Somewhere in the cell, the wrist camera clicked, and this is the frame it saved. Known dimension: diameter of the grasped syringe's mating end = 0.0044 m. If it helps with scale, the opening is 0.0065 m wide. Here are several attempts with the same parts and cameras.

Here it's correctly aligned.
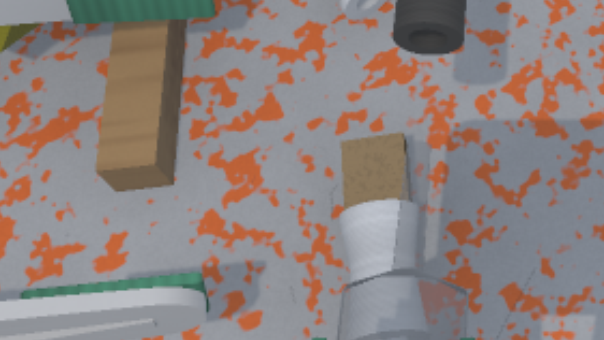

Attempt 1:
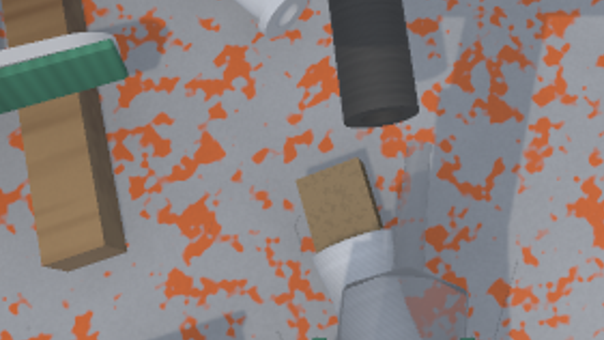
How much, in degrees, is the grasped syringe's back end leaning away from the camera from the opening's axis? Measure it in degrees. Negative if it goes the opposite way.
-10
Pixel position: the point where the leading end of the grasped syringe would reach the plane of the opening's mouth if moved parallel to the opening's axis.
(414, 113)

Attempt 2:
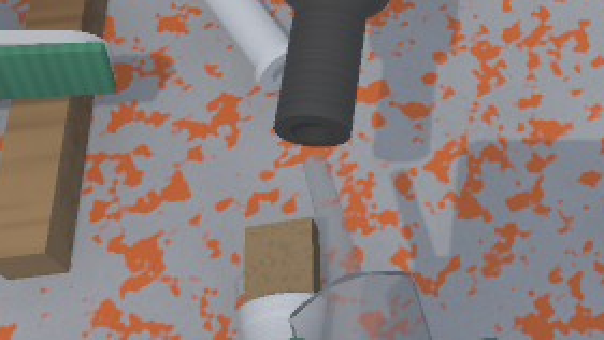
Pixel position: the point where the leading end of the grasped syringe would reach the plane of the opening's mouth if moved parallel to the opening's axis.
(316, 141)

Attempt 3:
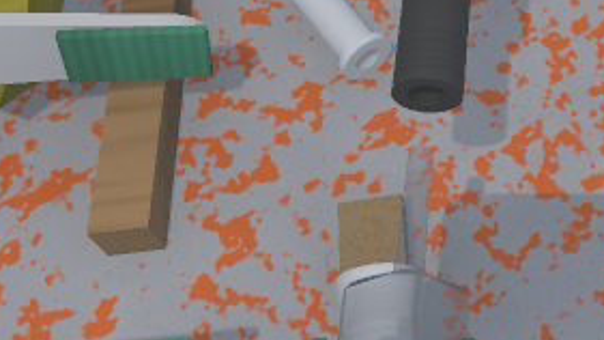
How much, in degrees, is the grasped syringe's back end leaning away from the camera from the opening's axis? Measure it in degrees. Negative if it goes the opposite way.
0
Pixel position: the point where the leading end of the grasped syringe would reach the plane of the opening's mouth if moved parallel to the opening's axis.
(426, 94)

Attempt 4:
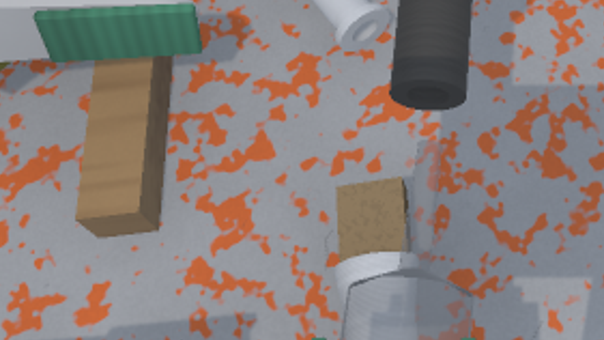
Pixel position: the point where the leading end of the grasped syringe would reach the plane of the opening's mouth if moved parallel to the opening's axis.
(432, 112)

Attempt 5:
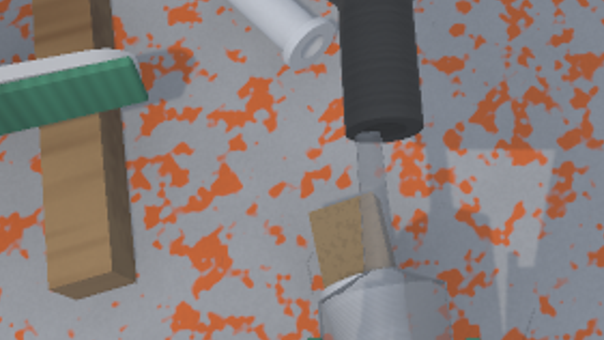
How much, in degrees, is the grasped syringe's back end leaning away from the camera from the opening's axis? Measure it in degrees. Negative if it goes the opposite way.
6
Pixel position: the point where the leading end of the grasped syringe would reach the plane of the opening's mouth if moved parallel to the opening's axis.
(367, 132)

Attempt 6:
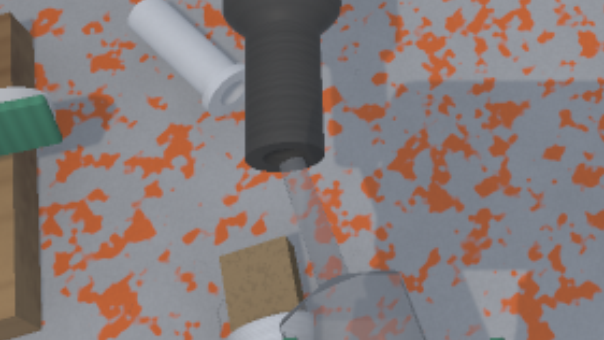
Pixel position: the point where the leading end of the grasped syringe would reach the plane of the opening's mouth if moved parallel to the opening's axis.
(291, 159)

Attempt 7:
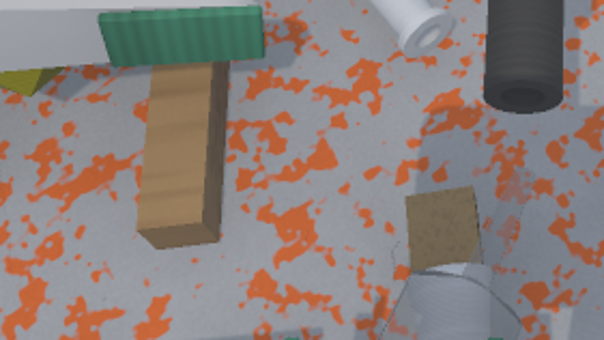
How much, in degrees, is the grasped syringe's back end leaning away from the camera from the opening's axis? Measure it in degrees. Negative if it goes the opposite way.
-7
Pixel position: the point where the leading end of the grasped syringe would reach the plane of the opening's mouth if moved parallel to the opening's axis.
(526, 145)
